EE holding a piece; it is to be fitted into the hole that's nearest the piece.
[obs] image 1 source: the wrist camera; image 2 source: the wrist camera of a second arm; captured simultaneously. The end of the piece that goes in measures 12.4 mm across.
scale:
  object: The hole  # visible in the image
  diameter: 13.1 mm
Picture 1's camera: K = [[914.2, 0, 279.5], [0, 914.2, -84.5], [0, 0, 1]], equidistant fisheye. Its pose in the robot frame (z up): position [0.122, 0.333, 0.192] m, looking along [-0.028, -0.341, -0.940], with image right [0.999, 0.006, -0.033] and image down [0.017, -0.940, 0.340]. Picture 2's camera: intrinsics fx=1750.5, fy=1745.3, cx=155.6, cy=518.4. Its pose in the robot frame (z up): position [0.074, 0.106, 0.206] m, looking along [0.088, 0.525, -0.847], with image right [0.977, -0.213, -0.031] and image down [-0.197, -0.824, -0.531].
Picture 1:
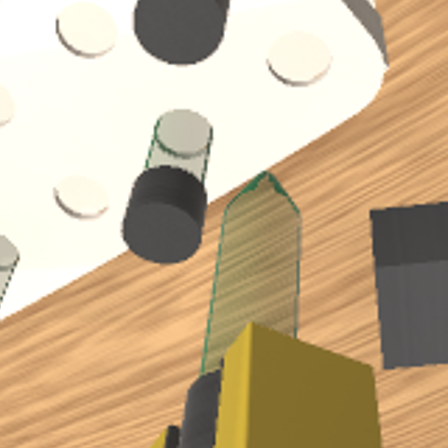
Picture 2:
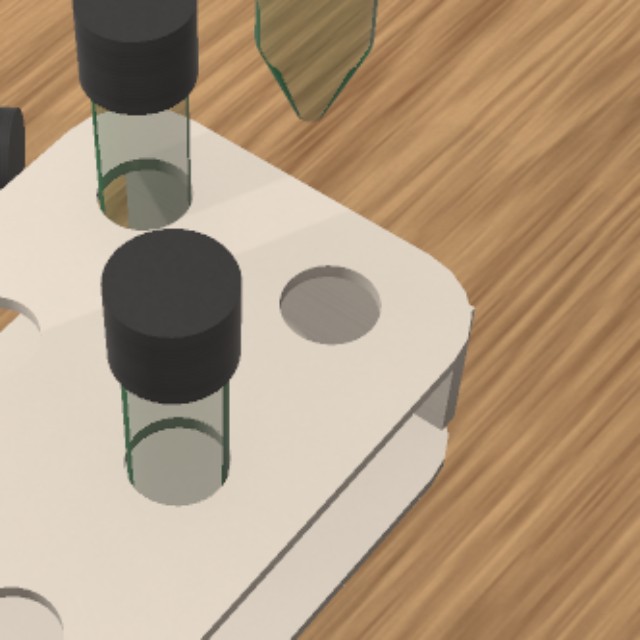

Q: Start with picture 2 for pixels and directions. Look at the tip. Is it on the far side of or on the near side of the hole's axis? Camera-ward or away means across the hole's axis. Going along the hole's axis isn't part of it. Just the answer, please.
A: Near side
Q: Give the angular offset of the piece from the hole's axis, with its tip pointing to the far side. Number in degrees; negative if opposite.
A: 1
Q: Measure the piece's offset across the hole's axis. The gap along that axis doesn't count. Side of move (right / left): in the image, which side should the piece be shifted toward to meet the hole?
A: Right
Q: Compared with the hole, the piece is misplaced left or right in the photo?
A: Left
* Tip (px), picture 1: (266, 178)
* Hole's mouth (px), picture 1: (299, 59)
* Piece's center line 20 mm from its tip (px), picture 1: (258, 257)
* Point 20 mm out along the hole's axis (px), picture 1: (297, 111)
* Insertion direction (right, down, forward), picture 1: [0.03, -0.34, 0.94]
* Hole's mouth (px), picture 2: (330, 304)
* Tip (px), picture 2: (310, 111)
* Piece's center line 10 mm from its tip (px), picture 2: (313, 43)
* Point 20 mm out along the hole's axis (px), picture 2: (339, 198)
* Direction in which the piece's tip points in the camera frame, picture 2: [0.04, 0.52, 0.86]
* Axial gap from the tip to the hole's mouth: 37.6 mm
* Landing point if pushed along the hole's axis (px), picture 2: (297, 325)
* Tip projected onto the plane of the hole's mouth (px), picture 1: (274, 69)
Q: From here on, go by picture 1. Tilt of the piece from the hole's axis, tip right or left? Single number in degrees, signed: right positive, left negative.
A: 1
